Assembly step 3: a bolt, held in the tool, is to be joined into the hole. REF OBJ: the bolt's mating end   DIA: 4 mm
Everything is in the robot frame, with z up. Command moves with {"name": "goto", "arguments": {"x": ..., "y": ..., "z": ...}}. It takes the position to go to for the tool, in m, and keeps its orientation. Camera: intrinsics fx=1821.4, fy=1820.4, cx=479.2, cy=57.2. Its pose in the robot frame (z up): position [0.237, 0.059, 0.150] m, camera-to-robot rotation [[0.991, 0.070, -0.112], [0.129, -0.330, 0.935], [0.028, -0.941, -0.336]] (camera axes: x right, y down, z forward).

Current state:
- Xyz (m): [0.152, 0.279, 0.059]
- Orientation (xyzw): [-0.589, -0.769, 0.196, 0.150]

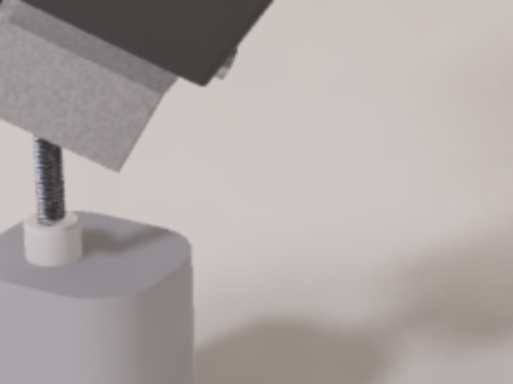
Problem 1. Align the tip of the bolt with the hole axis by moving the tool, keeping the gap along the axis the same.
{"name": "goto", "arguments": {"x": 0.150, "y": 0.284, "z": 0.059}}
